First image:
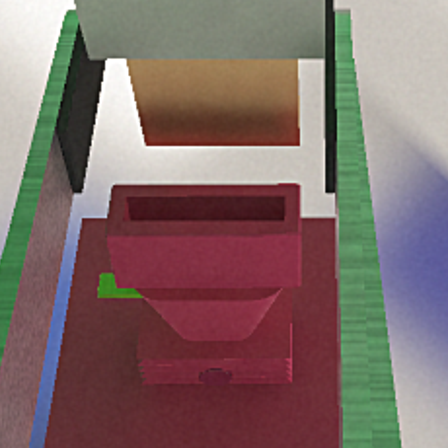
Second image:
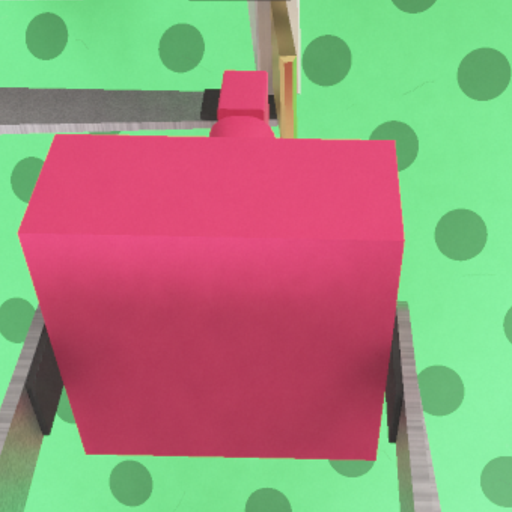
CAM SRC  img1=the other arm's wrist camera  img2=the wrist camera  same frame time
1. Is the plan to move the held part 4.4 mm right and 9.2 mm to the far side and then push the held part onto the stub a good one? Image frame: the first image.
No. Tilt the held part's tail end 7° to the far side, pivoting on its leading end. Then make that move, and slide it straight on.
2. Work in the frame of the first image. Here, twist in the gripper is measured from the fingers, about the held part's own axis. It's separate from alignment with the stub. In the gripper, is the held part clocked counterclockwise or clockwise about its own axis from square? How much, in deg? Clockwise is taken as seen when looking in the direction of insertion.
0°
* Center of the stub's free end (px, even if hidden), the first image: (223, 139)
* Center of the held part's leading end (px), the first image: (204, 208)
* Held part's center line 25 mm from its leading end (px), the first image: (213, 293)
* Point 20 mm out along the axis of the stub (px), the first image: (231, 199)
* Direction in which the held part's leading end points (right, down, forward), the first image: [0.01, -0.73, -0.68]
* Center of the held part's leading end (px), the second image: (248, 127)
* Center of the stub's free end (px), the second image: (289, 105)
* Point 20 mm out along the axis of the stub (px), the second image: (297, 156)
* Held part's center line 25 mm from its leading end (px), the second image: (240, 196)
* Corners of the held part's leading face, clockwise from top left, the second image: (223, 69), (267, 70), (270, 179), (230, 179)
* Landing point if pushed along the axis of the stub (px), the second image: (247, 117)
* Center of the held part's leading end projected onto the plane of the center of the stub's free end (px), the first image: (202, 195)
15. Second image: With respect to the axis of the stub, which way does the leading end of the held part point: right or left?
Right
